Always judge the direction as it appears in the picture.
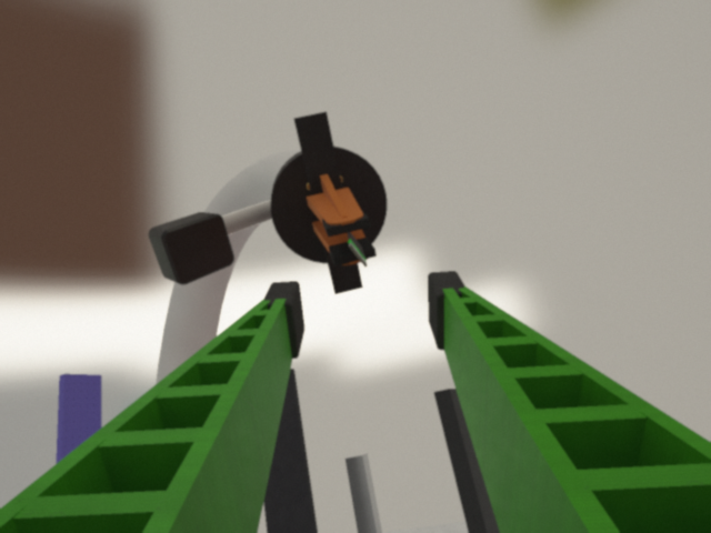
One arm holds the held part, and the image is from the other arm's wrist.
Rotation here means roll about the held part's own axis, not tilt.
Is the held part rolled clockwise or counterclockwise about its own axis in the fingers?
Counterclockwise
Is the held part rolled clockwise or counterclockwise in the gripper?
Counterclockwise
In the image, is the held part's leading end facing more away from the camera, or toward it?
Toward
